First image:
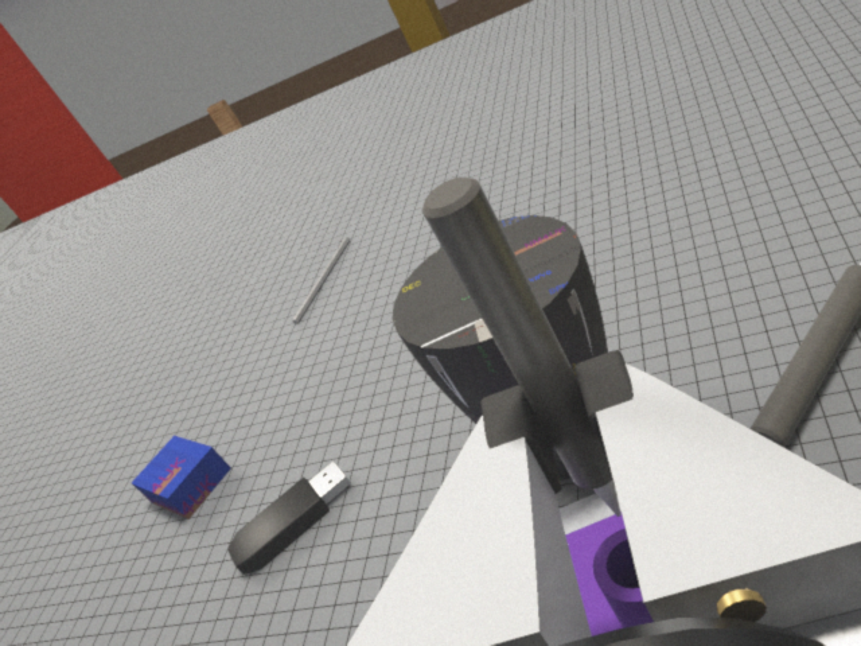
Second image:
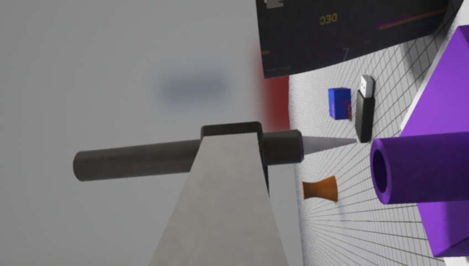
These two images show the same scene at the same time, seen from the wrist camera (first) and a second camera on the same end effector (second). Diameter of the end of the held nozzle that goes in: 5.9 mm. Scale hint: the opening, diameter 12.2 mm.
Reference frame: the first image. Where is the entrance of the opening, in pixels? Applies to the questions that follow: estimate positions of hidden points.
x=634, y=562
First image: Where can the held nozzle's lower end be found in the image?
x=618, y=514
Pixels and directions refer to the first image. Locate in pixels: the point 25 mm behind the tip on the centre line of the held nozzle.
x=581, y=443
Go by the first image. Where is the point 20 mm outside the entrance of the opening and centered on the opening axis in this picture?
x=605, y=507
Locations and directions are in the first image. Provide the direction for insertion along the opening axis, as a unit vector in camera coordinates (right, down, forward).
[0.43, 0.73, 0.54]
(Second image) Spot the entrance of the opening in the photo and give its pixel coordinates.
x=379, y=171
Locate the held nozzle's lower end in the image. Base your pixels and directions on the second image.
x=356, y=140
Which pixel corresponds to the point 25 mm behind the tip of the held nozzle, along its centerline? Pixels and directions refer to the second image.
x=270, y=148
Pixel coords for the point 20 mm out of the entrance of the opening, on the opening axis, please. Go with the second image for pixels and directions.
x=306, y=175
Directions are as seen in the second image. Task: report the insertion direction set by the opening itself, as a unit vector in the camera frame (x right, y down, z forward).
[0.99, -0.08, -0.14]
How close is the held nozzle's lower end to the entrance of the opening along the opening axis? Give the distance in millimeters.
4.5 mm
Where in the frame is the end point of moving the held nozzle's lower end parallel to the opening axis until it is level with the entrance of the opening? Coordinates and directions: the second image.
x=372, y=139
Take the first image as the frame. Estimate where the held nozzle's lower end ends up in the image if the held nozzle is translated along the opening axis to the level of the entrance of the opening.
x=624, y=526
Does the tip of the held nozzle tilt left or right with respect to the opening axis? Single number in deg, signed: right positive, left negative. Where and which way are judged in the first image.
1
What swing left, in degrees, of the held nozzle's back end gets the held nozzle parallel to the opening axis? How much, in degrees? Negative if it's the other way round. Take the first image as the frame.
-1
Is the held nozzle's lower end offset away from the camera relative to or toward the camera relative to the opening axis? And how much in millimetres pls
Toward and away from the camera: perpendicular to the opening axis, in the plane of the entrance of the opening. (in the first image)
Away, 9.4 mm
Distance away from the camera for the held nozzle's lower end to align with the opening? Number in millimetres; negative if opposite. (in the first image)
-9.4
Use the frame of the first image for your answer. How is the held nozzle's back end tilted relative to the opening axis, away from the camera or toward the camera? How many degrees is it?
Toward, 1°
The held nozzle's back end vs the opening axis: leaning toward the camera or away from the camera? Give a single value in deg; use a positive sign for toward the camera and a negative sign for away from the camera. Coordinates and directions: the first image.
1
